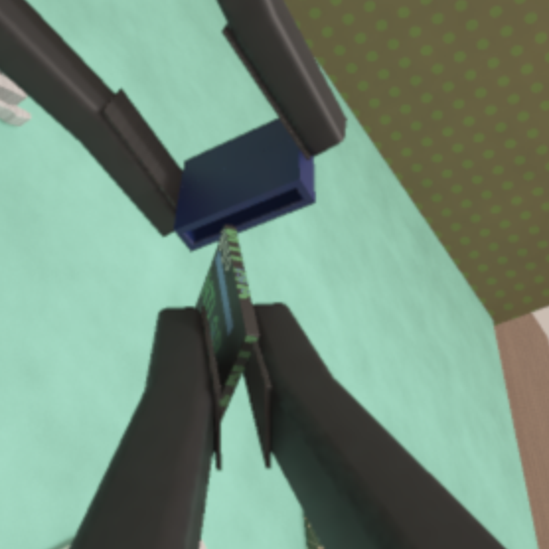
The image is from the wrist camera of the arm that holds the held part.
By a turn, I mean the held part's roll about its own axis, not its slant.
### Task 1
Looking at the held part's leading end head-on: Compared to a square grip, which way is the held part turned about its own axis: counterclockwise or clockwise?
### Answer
Counterclockwise
